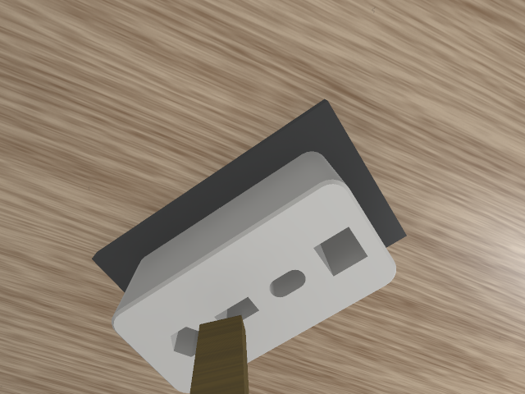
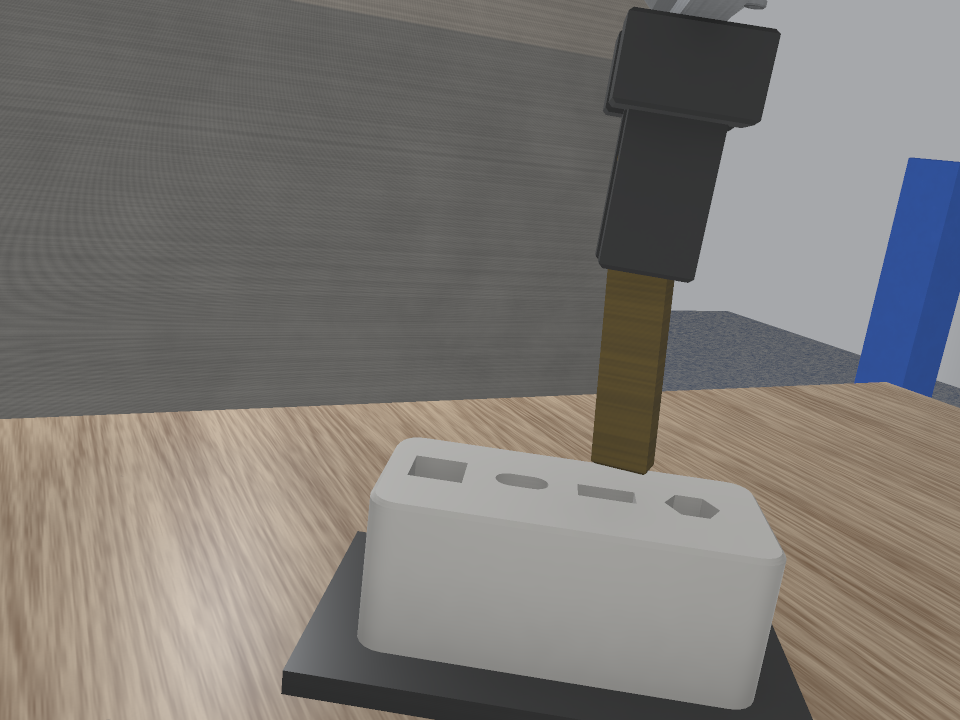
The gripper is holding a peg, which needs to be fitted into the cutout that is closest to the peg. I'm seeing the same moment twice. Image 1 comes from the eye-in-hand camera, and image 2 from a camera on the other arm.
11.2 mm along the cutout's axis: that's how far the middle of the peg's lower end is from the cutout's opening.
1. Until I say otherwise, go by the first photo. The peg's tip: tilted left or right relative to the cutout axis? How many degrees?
1.4° left

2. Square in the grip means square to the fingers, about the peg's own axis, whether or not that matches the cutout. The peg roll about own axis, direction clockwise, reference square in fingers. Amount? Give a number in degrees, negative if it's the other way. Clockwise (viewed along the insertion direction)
+22.5

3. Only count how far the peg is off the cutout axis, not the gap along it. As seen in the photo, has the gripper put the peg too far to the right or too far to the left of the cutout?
It has put it too far to the left.

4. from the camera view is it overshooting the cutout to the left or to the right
to the left

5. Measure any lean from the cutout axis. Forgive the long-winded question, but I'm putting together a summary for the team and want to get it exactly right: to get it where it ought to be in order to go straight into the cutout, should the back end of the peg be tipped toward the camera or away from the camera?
Away

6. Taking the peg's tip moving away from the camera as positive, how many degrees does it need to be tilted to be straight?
-5.0°

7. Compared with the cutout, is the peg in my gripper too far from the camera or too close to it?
It's too close to the camera.

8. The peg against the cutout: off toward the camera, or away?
toward the camera

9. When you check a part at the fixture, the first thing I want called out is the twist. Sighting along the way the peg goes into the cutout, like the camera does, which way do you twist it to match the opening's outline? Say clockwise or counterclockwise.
counterclockwise
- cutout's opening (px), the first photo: [236, 313]
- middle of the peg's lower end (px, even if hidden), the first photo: [222, 326]
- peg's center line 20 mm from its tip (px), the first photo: [221, 364]
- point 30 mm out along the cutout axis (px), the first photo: [235, 372]
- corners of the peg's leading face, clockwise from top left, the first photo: [202, 324], [239, 316], [242, 328], [206, 336]
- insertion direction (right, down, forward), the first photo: [-0.05, -0.35, 0.93]
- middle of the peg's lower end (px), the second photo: [621, 465]
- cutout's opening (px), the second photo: [606, 493]
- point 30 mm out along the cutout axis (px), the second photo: [623, 394]
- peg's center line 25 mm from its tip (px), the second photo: [630, 380]
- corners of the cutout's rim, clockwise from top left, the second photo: [577, 484], [634, 492], [636, 503], [577, 495]
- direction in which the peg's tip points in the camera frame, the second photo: [-0.04, 0.95, 0.31]
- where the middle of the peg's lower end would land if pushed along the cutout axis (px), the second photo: [615, 502]
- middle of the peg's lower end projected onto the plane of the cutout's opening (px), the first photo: [224, 307]

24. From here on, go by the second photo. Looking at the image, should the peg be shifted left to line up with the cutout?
Yes

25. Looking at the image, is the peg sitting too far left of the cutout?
No
